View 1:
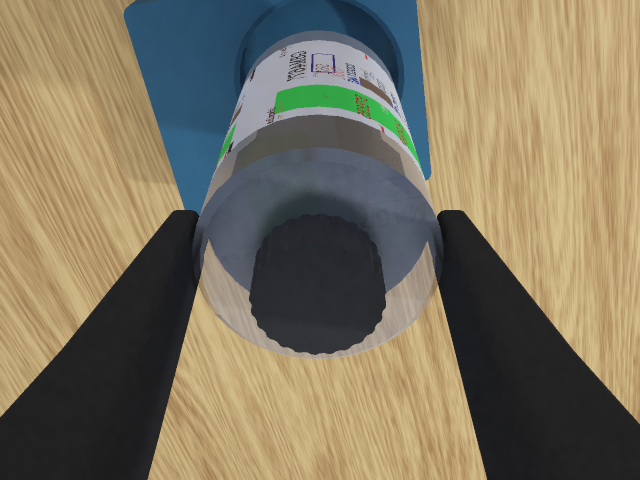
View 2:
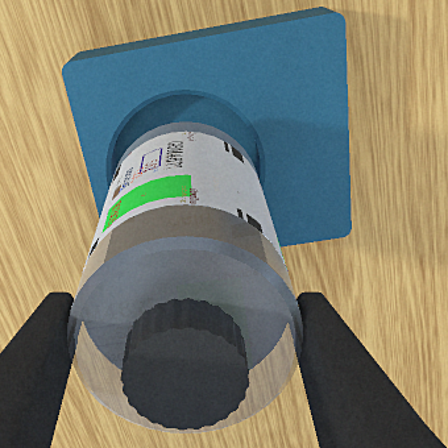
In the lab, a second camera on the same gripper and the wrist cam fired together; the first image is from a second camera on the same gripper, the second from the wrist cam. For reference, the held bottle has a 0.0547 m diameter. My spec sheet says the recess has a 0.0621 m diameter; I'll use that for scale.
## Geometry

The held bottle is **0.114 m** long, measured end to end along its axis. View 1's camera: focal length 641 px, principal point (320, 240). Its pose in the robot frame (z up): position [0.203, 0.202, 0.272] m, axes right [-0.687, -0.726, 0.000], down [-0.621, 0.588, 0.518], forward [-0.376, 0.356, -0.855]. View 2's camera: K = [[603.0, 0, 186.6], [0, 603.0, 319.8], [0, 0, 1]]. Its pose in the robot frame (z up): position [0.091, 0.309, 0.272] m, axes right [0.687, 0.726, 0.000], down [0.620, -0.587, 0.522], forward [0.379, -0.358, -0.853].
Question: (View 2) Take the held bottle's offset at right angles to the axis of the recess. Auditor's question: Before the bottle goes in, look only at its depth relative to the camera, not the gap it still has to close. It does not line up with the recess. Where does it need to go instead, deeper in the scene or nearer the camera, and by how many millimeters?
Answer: Deeper in the scene, 0.7 mm
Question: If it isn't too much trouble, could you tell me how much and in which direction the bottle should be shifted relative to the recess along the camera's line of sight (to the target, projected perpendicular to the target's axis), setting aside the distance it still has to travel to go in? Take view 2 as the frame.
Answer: 0.7 mm away from the camera
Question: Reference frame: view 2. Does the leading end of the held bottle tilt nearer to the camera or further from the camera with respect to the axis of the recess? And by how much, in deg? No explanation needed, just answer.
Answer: nearer, 0.2 degrees
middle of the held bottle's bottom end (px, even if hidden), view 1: (318, 108)
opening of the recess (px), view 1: (319, 82)
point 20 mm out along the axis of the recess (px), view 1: (319, 99)
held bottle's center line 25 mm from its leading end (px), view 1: (318, 135)
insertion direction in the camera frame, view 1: [0.00, -0.52, 0.86]
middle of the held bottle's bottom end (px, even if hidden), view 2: (185, 195)
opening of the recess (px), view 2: (185, 173)
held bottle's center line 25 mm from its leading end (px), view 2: (185, 221)
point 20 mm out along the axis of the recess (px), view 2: (185, 190)
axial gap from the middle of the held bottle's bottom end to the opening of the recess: 28.0 mm
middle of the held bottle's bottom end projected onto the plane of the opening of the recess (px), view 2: (185, 172)
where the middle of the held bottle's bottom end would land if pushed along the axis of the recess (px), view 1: (319, 84)
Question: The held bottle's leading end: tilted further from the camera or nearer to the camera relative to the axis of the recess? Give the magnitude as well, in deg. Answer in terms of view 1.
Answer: further, 0.2 degrees
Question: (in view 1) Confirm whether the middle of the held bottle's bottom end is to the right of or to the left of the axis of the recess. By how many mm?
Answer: 0.0 mm
